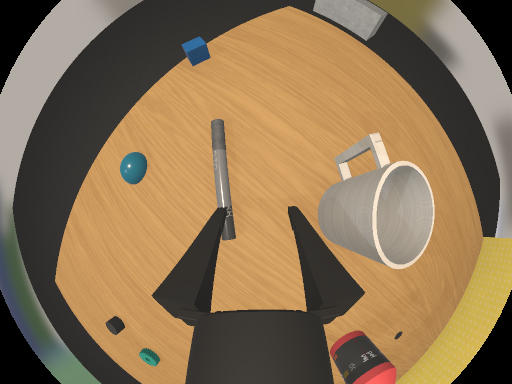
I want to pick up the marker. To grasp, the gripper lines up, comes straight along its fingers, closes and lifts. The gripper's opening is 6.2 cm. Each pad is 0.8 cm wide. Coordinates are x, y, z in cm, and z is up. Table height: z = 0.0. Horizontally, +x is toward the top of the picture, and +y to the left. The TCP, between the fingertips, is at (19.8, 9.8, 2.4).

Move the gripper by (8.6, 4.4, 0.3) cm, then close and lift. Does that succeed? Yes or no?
No

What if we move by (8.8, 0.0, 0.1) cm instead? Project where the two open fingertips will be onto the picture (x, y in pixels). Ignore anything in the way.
(229, 128) and (285, 128)

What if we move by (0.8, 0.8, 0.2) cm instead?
(218, 201) and (280, 201)
